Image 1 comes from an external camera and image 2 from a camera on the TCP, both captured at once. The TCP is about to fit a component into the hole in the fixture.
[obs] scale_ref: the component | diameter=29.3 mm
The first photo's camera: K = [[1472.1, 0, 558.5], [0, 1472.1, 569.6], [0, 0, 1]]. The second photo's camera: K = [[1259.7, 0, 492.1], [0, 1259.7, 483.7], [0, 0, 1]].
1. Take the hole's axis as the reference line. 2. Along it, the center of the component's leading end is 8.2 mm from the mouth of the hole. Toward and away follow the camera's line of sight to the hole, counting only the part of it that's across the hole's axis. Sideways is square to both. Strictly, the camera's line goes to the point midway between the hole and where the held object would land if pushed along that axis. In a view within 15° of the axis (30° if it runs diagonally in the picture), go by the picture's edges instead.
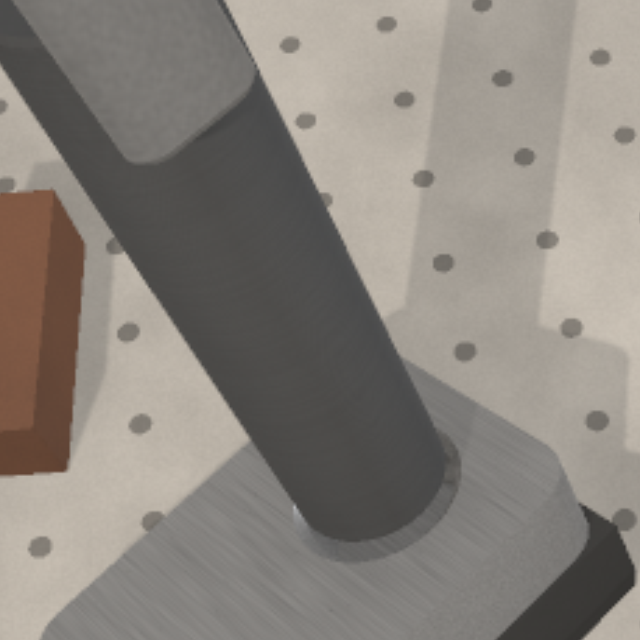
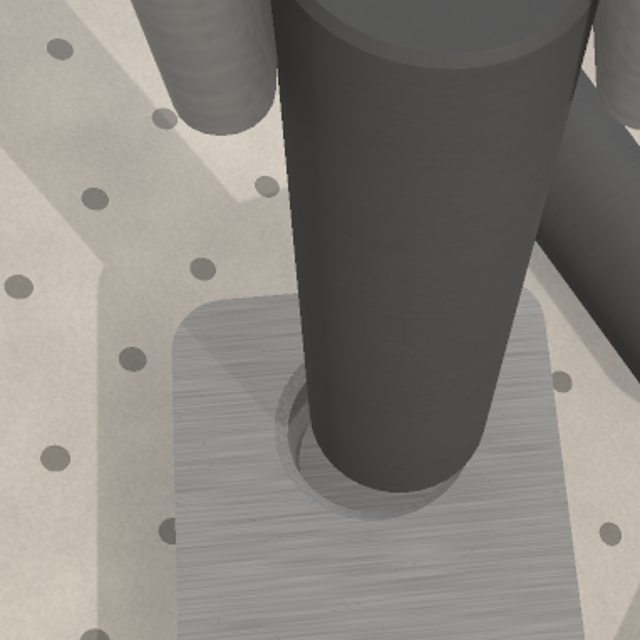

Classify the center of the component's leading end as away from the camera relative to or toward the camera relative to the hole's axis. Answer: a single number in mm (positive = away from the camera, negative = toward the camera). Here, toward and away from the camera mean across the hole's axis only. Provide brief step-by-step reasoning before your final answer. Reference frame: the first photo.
The first photo: leading end at [370, 475], hole at [376, 489]
The second photo: leading end at [398, 408], hole at [375, 424]
Let g be the gap along the axis, d the offset away from the first photo's camera, and s the offset to the right in the first photo
s ≈ 0.4 mm
In the first photo it looks 2.7 mm out along the axis: 0.72 g + 0.7 d = 2.7
In the second photo it looks 4.3 mm across the axis (right is positive): -0.92 d + 0.4 s = 4.3
Solving: g = 8.1 mm, d = -4.5 mm
So: -4.5
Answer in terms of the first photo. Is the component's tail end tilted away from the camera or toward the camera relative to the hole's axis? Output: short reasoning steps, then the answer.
If it were straight, the component would be seen about 46° from end-on
It's seen about 41° from end-on
Its tail end leans 46 - 41 = 5° toward the camera, so its leading end points away from the camera
So: toward
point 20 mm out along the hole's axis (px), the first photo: [334, 421]
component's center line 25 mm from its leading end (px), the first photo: [321, 391]
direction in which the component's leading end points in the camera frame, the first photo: [0.23, 0.52, 0.82]
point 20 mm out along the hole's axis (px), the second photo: [365, 377]
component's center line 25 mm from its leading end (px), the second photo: [403, 345]
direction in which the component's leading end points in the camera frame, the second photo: [-0.10, 0.32, 0.94]
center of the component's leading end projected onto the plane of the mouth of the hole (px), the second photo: [401, 426]
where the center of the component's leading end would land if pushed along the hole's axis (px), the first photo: [386, 502]
